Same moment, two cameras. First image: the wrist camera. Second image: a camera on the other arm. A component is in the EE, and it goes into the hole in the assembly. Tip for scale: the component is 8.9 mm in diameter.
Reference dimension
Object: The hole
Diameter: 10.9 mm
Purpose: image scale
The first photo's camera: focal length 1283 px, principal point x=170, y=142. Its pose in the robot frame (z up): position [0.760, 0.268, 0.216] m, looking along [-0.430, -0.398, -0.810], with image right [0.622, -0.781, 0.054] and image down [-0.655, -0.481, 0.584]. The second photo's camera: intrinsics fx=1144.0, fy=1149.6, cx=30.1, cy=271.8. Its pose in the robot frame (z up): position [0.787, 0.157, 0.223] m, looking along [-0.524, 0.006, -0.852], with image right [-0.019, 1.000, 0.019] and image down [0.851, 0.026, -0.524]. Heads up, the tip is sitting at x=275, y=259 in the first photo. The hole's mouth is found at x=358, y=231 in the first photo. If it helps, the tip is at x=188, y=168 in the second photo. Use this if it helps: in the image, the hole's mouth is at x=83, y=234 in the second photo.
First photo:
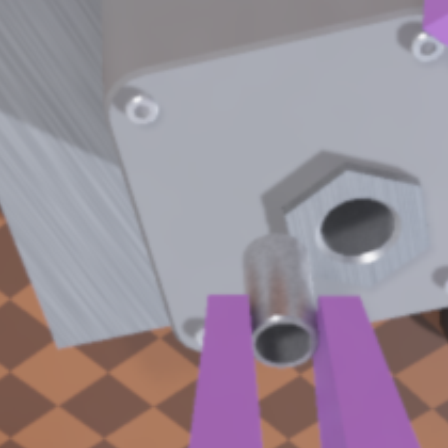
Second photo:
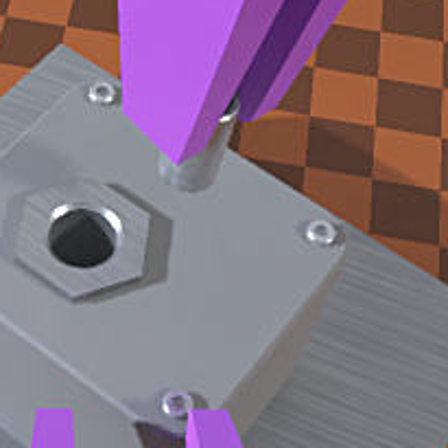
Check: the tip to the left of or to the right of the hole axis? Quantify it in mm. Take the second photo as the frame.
Right, 14 mm
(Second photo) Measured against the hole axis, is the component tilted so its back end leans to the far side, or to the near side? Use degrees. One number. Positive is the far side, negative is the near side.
2
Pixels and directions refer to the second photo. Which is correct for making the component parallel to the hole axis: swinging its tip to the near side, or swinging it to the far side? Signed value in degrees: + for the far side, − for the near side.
2
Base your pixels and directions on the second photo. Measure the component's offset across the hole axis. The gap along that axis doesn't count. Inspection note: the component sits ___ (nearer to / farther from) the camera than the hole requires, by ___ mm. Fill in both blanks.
Farther from, 6 mm
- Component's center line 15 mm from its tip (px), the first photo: x=283, y=338
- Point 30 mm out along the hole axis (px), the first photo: x=399, y=383
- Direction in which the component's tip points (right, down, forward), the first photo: [0.00, -0.58, 0.81]
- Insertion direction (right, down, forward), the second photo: [-0.02, 0.52, 0.85]
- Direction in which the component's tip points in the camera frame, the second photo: [-0.07, 0.55, 0.83]
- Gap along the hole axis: 13 mm
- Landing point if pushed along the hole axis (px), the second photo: x=177, y=217
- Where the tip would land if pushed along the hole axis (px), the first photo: x=264, y=200
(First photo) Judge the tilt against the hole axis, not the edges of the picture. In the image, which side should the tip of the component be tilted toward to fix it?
Left
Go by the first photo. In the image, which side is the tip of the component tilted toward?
Right
